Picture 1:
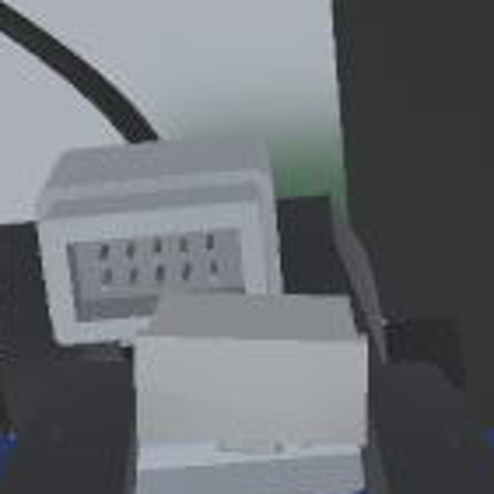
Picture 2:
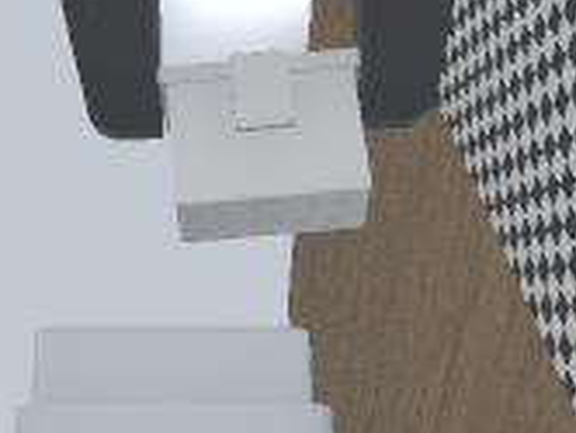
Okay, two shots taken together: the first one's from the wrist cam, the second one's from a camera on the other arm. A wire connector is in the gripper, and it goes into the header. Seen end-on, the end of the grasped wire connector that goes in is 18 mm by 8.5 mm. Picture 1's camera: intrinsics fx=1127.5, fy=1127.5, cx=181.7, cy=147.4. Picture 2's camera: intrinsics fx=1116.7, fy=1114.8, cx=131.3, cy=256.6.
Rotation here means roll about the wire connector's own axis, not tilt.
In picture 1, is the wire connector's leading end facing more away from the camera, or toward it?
away

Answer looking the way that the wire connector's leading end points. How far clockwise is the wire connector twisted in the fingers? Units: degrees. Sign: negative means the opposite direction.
0
